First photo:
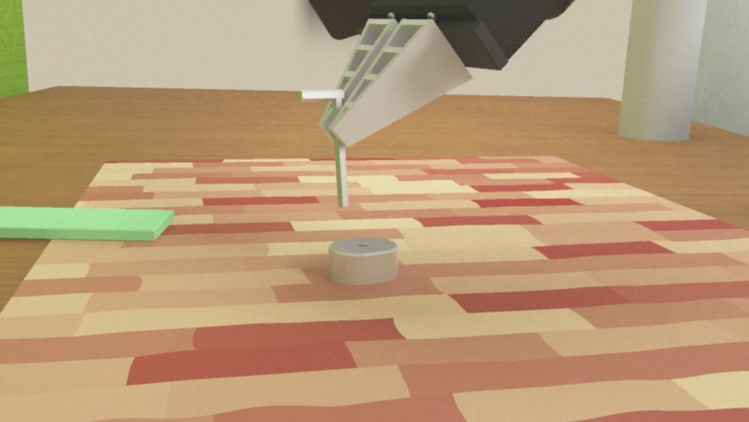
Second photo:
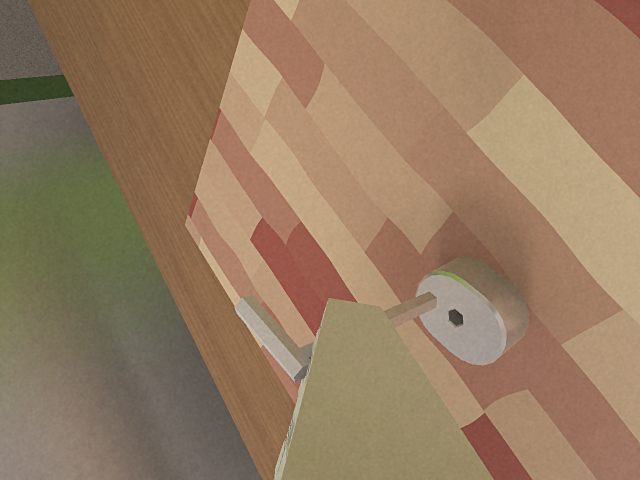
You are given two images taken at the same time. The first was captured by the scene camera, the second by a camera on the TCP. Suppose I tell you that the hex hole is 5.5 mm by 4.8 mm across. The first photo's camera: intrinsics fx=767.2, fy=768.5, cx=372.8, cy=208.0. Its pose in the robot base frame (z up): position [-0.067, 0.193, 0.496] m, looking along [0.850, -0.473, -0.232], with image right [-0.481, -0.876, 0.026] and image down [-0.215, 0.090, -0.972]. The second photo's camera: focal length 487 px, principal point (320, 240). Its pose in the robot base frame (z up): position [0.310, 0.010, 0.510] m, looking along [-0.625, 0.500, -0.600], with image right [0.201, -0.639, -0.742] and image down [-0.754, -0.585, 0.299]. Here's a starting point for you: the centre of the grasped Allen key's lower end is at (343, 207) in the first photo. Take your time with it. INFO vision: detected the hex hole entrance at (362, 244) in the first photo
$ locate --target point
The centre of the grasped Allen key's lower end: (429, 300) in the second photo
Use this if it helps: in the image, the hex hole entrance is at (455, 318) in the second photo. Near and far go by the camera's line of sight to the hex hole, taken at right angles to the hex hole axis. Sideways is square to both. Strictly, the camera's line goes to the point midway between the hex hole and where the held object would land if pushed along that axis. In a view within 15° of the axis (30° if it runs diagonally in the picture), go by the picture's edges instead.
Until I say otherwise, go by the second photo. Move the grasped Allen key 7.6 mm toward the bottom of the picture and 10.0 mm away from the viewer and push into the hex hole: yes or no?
No. Swing the grasped Allen key's tail end 3 deg toward the bottom of the picture and 10 deg away from the viewer, pivoting on its leading end. Then make that move, and push it straight in.
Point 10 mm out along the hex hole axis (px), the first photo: (363, 222)
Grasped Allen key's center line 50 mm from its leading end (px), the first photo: (336, 92)
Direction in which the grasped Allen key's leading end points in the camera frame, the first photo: [0.06, 1.00, 0.06]
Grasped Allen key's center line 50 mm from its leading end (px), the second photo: (289, 365)
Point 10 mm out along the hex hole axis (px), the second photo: (434, 332)
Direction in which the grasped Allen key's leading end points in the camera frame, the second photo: [0.68, -0.15, 0.71]
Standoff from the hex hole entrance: 14.4 mm
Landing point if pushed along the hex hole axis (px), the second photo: (461, 281)
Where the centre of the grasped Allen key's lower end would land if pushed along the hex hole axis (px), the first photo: (342, 238)
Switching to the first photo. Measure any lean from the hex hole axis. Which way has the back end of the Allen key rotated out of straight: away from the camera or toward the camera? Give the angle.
Away from the camera, 10°
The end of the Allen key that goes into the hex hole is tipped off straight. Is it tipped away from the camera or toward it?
toward
